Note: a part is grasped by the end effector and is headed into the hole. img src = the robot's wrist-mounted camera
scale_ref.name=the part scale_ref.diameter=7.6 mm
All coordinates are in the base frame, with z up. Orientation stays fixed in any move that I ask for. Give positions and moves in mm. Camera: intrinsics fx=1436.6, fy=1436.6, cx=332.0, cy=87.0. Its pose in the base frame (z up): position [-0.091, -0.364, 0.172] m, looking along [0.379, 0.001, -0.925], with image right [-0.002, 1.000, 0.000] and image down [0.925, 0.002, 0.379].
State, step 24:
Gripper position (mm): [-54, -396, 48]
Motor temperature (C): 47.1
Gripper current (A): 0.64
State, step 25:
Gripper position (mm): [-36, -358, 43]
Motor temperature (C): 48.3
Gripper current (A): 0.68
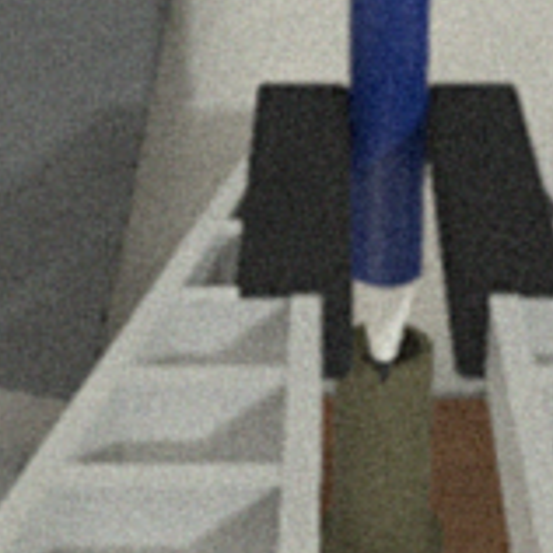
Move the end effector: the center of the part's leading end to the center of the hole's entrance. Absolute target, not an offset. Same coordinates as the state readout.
[-35, -358, 34]
